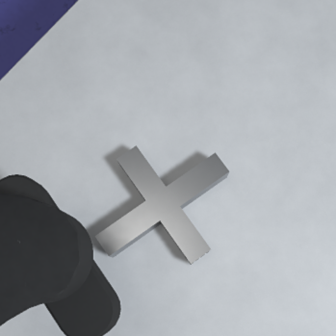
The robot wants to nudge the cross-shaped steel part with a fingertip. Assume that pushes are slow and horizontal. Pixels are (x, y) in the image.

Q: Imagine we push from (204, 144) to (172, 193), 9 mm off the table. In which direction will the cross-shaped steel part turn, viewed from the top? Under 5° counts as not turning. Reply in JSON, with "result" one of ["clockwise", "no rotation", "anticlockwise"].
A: {"result": "clockwise"}
